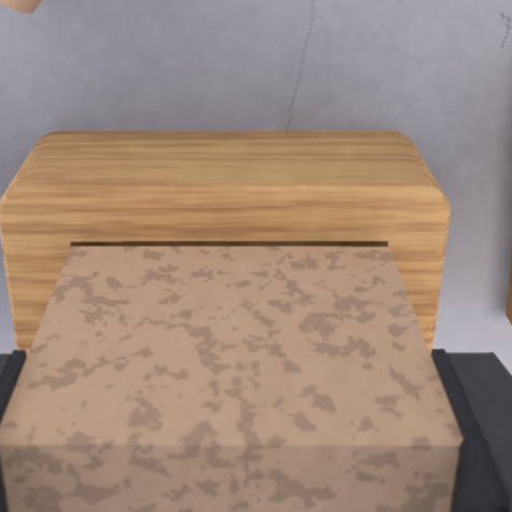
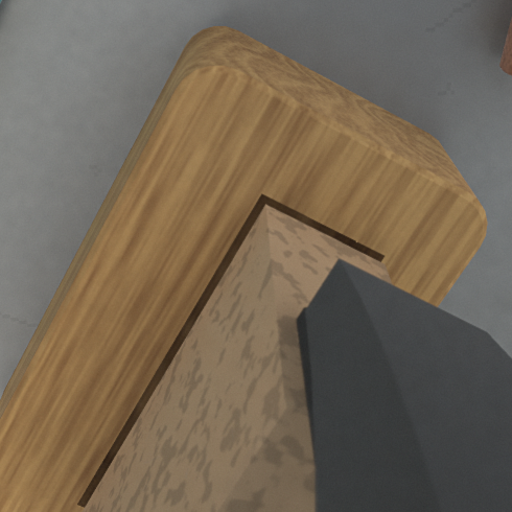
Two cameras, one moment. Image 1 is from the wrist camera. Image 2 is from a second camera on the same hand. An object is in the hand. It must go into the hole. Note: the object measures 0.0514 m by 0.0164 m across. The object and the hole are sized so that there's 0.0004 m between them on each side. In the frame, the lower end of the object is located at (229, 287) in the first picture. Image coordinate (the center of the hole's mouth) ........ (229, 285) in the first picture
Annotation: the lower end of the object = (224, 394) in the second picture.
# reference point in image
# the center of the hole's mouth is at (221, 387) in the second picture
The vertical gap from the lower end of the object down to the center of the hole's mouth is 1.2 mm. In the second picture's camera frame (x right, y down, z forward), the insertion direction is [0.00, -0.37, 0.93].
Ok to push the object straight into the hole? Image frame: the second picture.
Yes. It's lined up and straight, so guide it straight in.
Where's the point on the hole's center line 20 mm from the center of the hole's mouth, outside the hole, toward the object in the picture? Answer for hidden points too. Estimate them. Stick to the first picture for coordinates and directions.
(229, 367)
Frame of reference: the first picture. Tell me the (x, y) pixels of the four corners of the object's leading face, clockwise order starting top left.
(74, 247), (385, 247), (377, 325), (82, 325)
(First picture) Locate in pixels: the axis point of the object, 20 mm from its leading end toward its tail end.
(229, 371)
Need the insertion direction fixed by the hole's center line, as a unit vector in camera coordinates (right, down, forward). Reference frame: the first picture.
[0.00, -0.37, 0.93]
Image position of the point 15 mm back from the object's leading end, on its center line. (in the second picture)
(223, 470)
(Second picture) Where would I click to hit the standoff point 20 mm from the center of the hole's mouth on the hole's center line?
(220, 491)
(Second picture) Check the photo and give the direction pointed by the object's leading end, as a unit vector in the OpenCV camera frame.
[0.00, -0.37, 0.93]
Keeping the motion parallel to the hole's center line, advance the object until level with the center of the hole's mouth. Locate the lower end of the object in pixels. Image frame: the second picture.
(224, 389)
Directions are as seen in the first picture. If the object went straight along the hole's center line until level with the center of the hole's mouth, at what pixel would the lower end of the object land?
(229, 283)
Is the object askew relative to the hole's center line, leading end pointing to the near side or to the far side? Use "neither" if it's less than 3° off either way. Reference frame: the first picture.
neither
